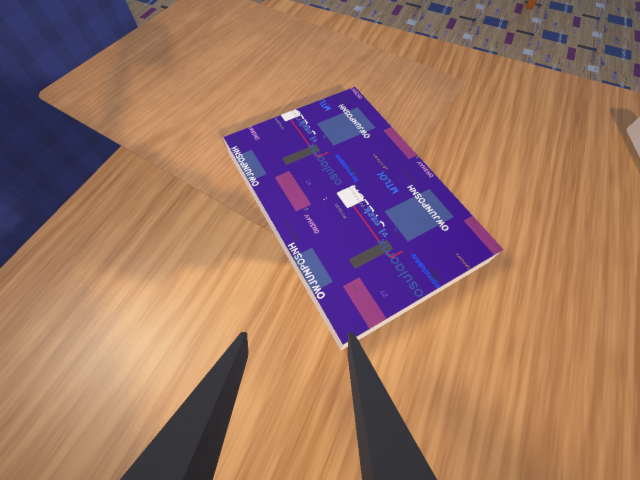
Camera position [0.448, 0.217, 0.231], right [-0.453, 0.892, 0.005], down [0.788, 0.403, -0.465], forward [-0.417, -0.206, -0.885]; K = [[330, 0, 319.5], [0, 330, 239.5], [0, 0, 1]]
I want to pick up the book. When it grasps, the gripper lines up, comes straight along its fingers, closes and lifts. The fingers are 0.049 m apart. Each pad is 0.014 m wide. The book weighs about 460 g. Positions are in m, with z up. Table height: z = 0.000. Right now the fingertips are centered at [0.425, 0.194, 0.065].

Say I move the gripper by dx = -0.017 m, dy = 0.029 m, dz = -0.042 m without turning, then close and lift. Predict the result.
The fingers miss it, and close on air.

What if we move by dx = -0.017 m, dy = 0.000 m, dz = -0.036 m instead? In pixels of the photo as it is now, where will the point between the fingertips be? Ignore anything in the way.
[314, 328]

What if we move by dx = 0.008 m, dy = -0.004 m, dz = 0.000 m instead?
[282, 353]

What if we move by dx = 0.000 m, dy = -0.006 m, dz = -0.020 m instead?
[290, 344]

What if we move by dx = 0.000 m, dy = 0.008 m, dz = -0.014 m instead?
[312, 354]
